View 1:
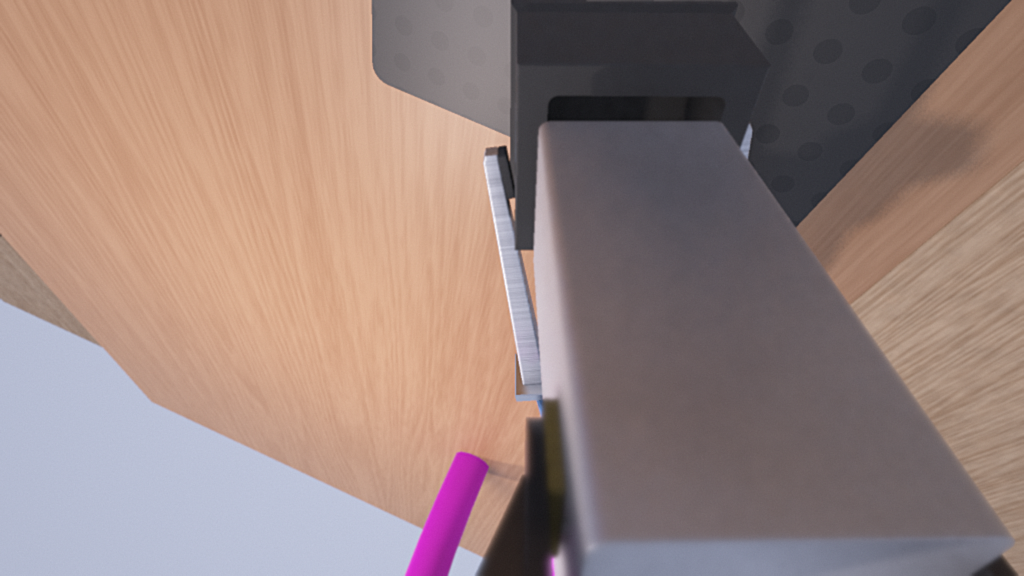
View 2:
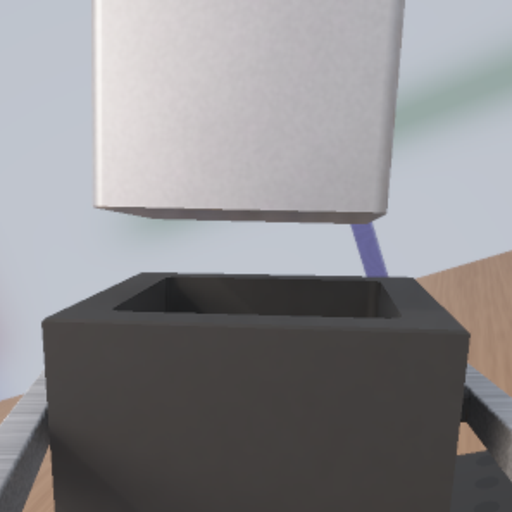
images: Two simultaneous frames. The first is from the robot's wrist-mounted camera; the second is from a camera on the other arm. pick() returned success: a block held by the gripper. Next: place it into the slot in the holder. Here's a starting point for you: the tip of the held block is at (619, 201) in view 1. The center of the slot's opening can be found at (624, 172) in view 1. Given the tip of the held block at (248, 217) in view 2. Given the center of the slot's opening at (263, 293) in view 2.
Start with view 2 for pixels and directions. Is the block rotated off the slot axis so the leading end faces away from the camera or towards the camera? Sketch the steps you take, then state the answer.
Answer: If it were straight, the block would be seen about 88° from end-on
It's seen about 92° from end-on
Its tail end leans 92 - 88 = 4° away from the camera, so its leading end points towards the camera
Answer: Towards

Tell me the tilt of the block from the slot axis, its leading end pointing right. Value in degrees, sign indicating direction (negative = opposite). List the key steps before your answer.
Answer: Leading end at (248, 217)
20 mm back along its center line: (254, 72)
If it were straight, that would be at (250, 70)
The difference has a component of 3.3 px right
At about 7.02 px/mm, that's 3.3 / 7.02 = 0.5 mm
Its tail end leans asin(0.5 / 20) = 1° that way, so its leading end points left
Answer: -1

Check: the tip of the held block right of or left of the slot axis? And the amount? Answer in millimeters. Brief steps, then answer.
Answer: Leading end at (248, 217), slot at (263, 293)
Gap along the axis ≈ 11.4 mm
Pushed straight in, it lands at (246, 293)
Its miss has a component of 16.3 px left
Scale that way ≈ 6.47 px/mm
Offset = 16.3 / 6.47 = 2.5 mm
Answer: 2.5 mm left

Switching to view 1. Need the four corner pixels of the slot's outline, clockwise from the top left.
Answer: (548, 95), (728, 96), (684, 233), (540, 232)

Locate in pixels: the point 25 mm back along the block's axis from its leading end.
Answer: (641, 273)

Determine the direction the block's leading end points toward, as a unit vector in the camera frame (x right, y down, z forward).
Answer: [-0.01, -0.67, 0.75]

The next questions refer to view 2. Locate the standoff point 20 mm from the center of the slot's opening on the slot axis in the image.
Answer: (266, 156)

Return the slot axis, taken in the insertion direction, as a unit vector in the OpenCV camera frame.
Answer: [0.00, 0.95, 0.31]

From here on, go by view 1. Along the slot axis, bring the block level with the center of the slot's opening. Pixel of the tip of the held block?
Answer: (613, 172)
